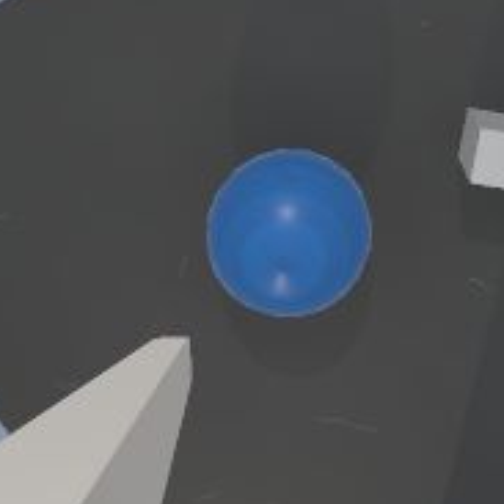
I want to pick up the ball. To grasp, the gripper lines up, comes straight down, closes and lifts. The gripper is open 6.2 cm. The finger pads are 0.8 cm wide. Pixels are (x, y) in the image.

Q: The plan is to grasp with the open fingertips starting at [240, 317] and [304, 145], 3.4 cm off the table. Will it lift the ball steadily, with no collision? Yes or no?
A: Yes
